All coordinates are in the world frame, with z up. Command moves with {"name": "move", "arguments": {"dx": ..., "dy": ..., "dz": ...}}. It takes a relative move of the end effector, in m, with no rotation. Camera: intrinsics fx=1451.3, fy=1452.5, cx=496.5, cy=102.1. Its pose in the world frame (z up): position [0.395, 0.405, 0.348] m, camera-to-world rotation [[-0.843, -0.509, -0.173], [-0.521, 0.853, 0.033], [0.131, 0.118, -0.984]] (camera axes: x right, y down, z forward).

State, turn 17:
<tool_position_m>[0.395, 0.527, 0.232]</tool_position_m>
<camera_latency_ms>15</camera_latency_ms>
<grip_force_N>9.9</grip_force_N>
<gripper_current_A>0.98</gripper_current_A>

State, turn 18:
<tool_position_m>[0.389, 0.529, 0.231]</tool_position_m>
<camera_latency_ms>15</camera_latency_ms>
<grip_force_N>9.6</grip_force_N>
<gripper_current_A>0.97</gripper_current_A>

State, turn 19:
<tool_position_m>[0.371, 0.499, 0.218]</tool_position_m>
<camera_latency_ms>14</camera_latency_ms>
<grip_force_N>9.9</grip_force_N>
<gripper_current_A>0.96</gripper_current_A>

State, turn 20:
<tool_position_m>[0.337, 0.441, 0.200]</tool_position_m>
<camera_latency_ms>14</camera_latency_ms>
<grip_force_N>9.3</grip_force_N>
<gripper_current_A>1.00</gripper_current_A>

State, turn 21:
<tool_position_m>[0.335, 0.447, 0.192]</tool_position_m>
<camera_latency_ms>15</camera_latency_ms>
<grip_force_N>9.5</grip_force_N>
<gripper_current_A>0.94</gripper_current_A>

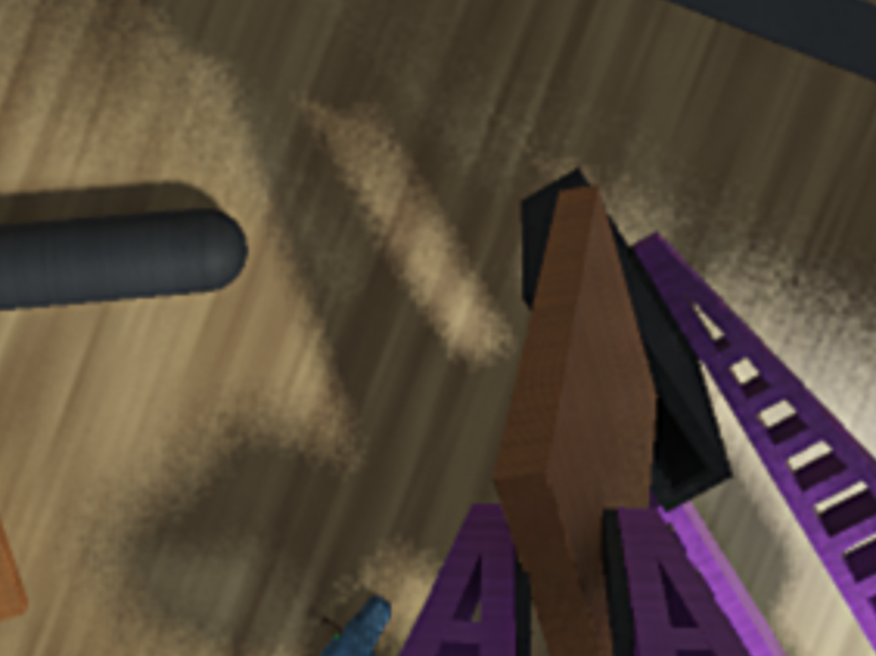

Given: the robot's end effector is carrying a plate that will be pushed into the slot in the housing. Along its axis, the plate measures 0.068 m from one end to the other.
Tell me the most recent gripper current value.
0.94 A

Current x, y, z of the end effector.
[0.335, 0.447, 0.192]

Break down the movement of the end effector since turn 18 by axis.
[-0.054, -0.082, -0.039]

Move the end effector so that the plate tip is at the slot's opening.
{"name": "move", "arguments": {"dx": -0.013, "dy": 0.012, "dz": -0.006}}
